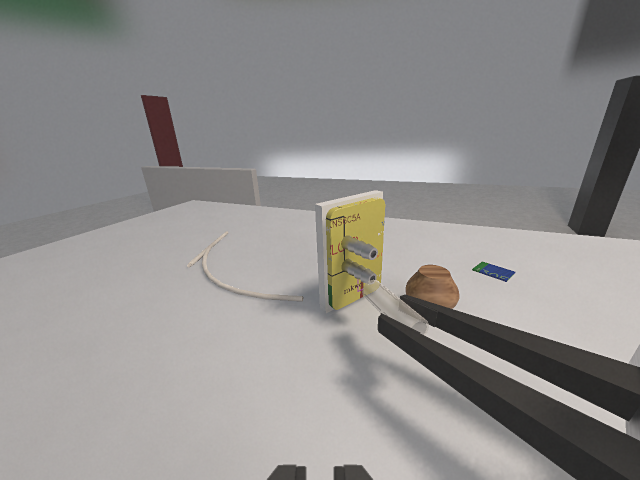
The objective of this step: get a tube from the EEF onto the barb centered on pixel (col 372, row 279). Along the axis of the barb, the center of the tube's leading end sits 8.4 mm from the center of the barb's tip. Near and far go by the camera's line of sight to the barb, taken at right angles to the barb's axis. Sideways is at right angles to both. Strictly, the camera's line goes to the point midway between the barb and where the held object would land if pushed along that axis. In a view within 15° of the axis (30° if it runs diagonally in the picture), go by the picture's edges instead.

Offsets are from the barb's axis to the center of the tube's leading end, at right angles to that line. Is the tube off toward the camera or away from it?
toward
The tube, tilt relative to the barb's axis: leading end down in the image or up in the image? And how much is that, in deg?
Up, 8 degrees
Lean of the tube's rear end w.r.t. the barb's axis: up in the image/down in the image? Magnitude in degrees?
Down, 8 degrees
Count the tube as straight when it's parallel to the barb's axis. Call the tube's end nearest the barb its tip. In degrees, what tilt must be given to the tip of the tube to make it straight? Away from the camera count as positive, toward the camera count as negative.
-13°
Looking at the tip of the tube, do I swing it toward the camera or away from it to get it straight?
Toward
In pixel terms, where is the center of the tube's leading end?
[371, 289]
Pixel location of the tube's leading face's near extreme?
[364, 284]
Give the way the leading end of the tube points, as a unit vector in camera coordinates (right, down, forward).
[-0.36, -0.31, 0.88]
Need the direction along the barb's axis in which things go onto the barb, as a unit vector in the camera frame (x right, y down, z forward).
[-0.59, -0.29, 0.75]
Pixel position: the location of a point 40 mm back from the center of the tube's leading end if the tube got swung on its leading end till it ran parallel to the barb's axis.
[423, 319]
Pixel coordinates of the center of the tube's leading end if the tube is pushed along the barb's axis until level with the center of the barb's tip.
[362, 284]
